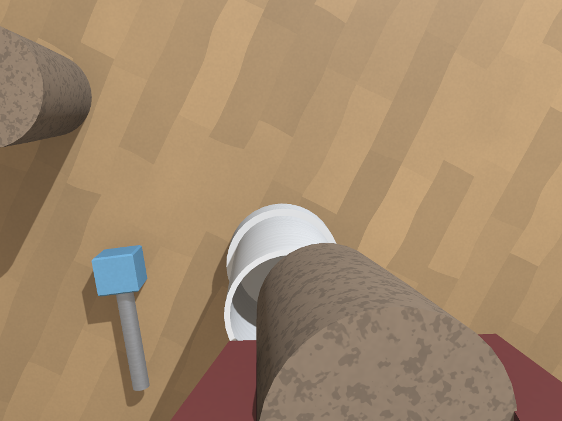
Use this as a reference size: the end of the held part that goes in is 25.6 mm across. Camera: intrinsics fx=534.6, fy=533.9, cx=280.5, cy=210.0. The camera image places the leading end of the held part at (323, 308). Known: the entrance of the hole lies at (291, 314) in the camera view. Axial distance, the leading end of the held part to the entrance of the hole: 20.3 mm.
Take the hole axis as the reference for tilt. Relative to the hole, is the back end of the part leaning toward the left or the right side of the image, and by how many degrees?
Toward the right side, 3 degrees

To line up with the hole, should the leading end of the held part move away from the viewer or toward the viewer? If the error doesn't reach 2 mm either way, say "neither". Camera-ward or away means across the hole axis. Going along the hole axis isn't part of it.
Away

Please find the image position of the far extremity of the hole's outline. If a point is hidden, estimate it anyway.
(305, 370)

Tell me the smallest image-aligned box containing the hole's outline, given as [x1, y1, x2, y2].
[230, 255, 352, 372]

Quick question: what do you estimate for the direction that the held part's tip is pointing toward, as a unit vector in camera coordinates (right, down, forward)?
[-0.09, -0.14, 0.99]

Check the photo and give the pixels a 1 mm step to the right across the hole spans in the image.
4.6

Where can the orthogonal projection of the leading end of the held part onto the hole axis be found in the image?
(298, 355)

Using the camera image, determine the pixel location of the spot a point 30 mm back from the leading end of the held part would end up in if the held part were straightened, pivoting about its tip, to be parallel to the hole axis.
(353, 395)

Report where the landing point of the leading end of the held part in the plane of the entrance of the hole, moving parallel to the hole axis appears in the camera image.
(312, 275)
